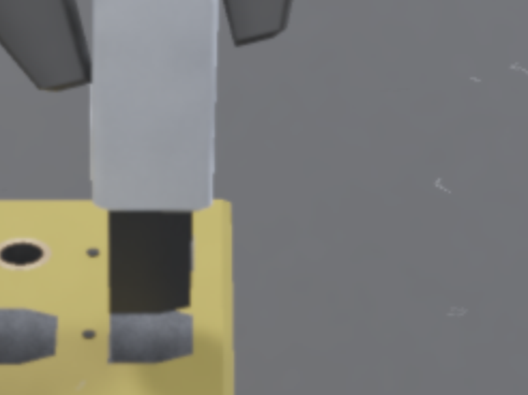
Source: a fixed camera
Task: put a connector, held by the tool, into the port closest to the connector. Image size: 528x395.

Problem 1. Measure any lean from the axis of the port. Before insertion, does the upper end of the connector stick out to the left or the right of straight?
right
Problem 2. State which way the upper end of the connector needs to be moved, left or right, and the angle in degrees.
Left, 3 degrees
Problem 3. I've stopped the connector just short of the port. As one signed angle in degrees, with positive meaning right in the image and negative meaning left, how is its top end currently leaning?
3°
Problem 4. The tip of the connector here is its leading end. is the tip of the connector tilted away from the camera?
no
